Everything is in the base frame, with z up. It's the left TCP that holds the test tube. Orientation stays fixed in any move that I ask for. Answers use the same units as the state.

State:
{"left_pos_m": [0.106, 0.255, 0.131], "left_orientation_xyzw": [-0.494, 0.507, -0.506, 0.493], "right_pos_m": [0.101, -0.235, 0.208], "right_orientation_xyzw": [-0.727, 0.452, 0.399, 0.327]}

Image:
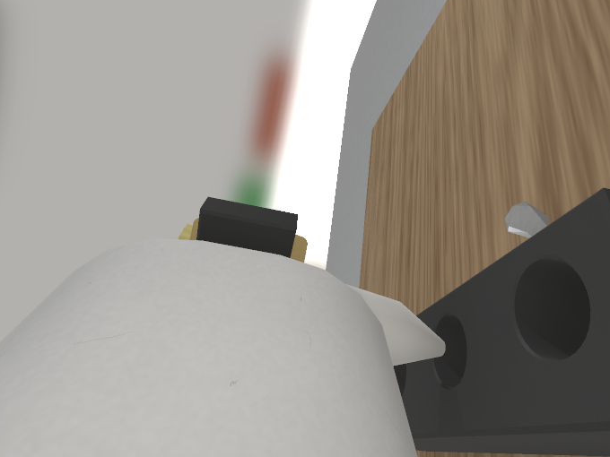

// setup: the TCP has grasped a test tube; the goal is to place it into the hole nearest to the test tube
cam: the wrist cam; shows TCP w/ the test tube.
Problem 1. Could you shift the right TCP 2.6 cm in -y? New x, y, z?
[0.101, -0.261, 0.208]
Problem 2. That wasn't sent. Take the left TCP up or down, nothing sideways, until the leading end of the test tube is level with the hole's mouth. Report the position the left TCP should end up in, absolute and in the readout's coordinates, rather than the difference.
[0.106, 0.255, 0.129]
